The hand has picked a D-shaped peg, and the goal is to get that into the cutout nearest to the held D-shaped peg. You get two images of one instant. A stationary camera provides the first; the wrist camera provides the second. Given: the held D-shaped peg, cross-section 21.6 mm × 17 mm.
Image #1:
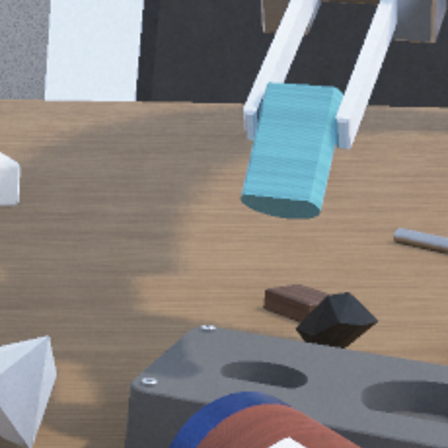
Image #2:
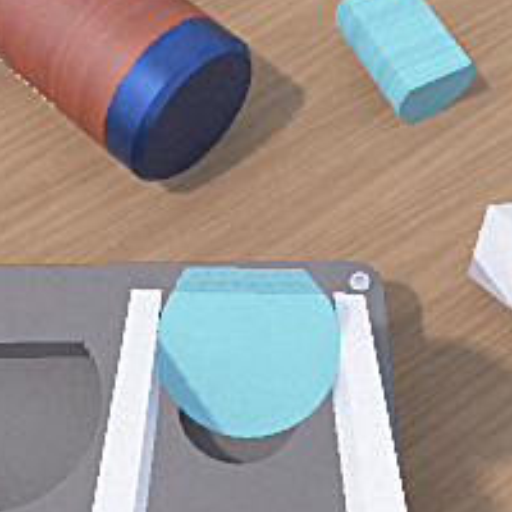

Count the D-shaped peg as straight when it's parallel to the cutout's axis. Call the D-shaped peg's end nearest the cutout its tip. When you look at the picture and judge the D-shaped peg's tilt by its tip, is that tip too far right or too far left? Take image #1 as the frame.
The tip is too far left.
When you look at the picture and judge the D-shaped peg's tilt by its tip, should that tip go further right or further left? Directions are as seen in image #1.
The tip should go further right.
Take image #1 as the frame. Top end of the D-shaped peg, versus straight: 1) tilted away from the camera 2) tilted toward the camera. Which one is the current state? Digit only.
1
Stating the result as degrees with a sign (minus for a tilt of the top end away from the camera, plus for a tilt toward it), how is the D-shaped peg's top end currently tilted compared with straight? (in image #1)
-30°
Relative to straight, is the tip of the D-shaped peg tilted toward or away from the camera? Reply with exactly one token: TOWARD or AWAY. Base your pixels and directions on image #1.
TOWARD
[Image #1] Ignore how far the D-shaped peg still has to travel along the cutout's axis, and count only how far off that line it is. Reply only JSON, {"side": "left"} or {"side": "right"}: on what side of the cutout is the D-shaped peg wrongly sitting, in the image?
{"side": "left"}
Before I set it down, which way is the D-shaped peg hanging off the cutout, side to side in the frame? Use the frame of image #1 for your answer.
Left
